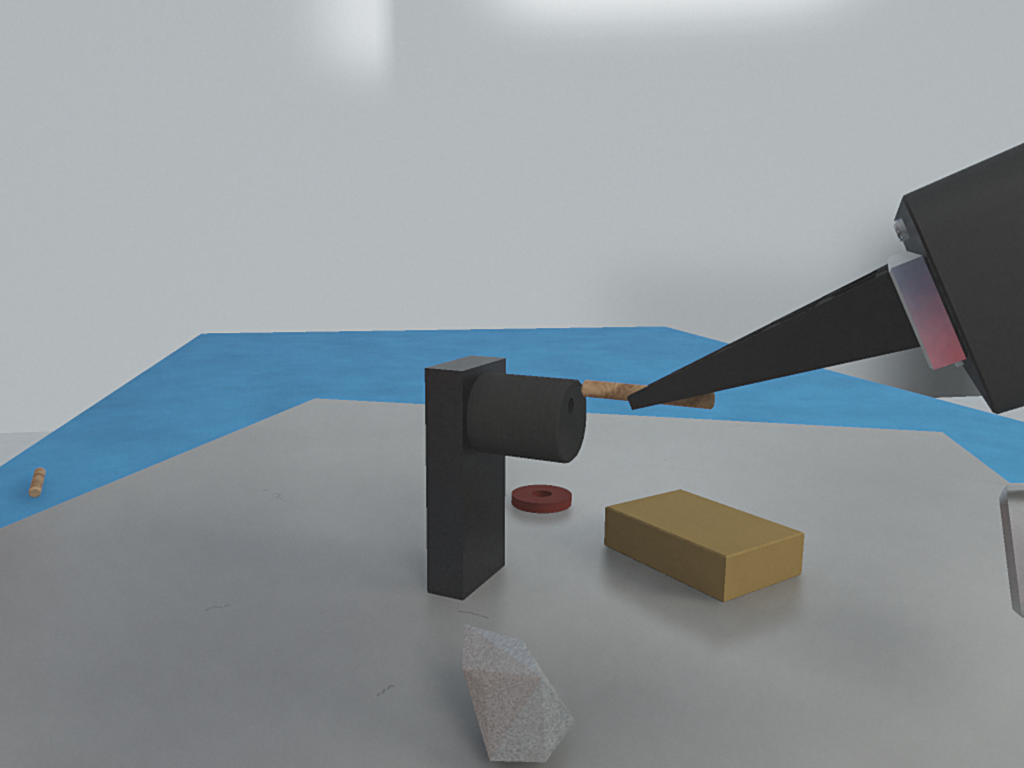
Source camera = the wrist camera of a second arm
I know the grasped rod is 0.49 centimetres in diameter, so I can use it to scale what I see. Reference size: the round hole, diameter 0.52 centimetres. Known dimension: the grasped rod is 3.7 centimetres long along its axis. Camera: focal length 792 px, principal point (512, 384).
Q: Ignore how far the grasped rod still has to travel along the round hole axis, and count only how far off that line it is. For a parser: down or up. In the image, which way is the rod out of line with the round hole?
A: up
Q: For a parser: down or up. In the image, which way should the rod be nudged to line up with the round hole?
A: down
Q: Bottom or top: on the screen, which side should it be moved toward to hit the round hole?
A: bottom
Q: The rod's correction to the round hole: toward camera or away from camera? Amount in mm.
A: Away from camera, 19.1 mm.
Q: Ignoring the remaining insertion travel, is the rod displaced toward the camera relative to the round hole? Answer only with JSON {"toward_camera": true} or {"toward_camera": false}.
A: {"toward_camera": true}
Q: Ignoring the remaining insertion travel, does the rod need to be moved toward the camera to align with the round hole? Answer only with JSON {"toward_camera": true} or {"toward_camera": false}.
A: {"toward_camera": false}
